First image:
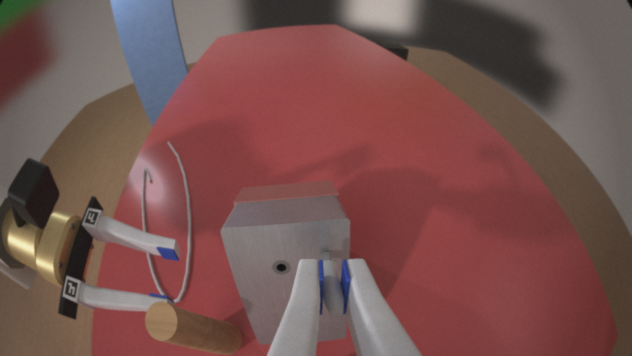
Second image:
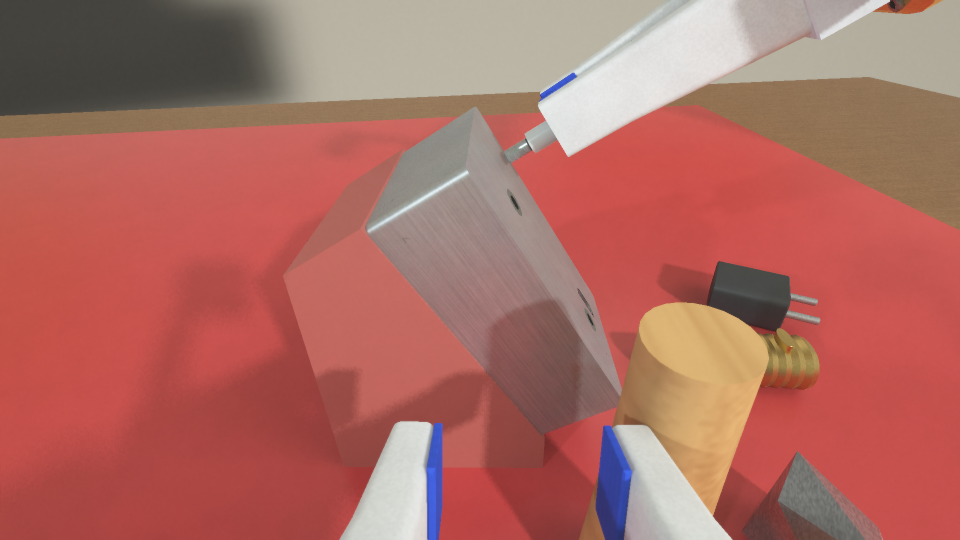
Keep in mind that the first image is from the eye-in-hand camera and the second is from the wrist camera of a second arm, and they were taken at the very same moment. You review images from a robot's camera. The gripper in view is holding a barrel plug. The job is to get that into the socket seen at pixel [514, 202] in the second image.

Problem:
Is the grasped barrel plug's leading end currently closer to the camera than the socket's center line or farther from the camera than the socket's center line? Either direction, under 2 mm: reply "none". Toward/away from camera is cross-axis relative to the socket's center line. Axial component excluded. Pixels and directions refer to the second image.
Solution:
Farther
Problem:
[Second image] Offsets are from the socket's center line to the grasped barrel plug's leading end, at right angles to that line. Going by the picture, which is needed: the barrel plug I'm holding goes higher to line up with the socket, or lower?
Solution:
lower
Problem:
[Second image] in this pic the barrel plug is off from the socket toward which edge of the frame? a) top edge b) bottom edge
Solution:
a
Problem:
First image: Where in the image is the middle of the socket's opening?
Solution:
x=281, y=267
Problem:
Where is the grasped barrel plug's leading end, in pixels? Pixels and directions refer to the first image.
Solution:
x=325, y=255
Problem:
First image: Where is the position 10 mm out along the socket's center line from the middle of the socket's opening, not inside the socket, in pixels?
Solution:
x=280, y=278
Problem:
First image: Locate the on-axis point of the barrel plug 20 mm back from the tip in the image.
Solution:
x=329, y=277
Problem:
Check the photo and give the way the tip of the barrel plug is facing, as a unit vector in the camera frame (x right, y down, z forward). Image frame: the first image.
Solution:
[-0.06, -0.27, 0.96]
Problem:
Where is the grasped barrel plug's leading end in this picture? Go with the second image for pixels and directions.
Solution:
x=506, y=158
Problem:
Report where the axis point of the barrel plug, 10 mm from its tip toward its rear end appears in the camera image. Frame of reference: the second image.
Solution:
x=528, y=144
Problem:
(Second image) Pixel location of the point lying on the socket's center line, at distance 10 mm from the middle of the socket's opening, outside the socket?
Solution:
x=539, y=188
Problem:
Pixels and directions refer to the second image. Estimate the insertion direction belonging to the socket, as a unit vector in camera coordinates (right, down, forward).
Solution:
[-0.85, 0.44, 0.30]
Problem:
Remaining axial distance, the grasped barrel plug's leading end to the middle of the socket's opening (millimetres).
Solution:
1.6 mm
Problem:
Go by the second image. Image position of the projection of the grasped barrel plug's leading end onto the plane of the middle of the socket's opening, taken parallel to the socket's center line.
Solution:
x=502, y=160
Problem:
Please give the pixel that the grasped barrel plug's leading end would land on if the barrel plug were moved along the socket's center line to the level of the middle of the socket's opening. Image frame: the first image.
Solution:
x=325, y=253
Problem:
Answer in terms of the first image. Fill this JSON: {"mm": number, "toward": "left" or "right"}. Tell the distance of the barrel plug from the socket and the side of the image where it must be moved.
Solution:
{"mm": 25.5, "toward": "left"}
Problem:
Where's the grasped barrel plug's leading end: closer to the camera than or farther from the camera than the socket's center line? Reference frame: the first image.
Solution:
Closer
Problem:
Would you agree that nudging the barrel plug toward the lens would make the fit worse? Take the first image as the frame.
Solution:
Yes
